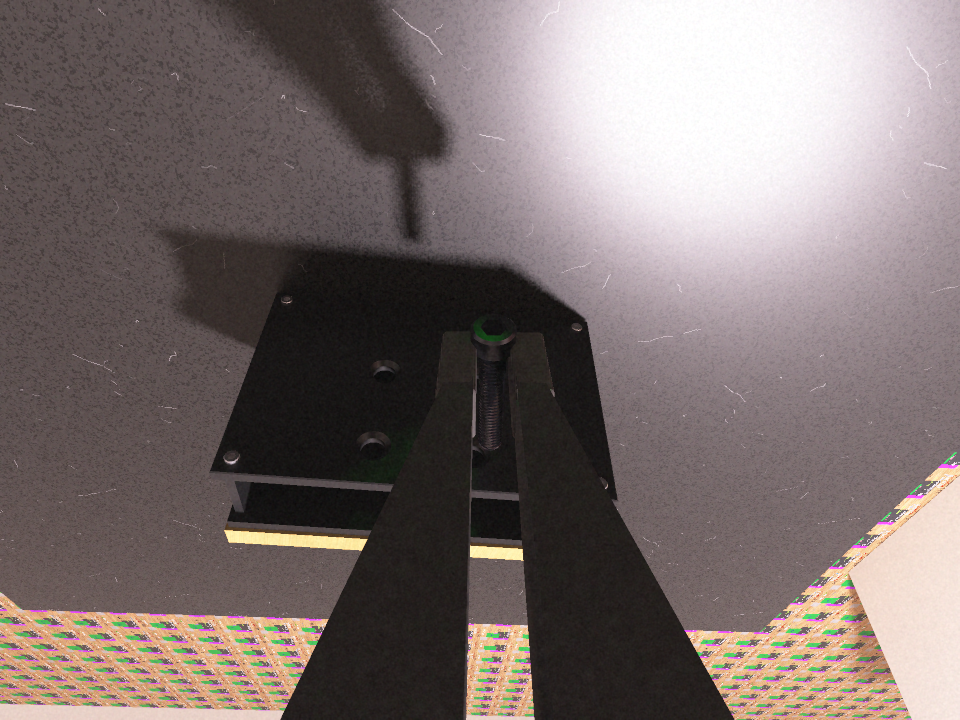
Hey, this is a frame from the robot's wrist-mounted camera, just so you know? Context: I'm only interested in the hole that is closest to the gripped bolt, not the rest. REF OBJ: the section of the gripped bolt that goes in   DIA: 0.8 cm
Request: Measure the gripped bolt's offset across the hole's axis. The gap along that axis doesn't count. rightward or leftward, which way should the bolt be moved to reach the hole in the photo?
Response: leftward

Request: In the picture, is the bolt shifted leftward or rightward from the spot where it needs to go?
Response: It's shifted rightward.

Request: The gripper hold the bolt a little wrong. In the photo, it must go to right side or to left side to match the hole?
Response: Left side

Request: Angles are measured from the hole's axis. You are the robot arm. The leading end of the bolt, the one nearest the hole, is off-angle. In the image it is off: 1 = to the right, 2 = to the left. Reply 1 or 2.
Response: 1

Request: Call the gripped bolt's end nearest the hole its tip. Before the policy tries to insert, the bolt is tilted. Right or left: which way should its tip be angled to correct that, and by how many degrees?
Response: Left, 6 degrees

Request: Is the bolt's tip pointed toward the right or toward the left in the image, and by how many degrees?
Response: Toward the right, 6°

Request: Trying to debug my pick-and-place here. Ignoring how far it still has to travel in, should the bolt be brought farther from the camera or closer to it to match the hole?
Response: Farther
